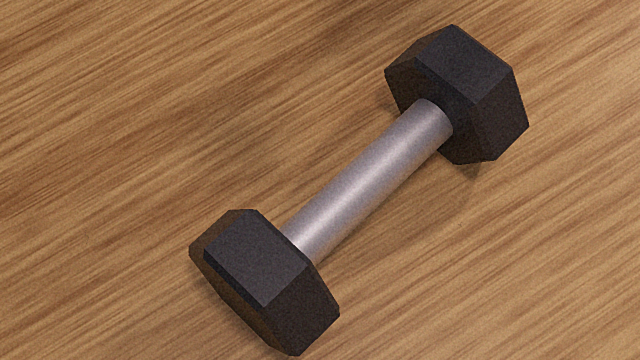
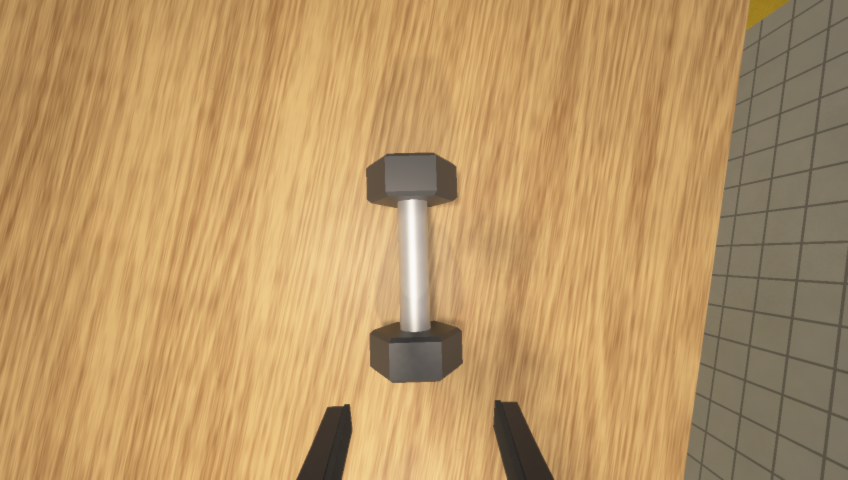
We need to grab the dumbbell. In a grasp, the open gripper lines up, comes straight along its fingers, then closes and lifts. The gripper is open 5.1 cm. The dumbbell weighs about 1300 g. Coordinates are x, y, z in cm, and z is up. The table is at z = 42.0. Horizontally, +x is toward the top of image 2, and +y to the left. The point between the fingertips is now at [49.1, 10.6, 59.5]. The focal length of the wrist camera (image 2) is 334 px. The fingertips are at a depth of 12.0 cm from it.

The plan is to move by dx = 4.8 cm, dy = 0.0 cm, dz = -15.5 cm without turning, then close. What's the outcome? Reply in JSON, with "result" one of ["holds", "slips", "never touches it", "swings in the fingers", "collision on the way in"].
{"result": "holds"}

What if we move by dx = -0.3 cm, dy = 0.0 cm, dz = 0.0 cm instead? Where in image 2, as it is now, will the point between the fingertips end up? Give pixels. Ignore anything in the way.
[422, 424]

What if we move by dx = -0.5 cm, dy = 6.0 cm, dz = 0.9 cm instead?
[240, 443]
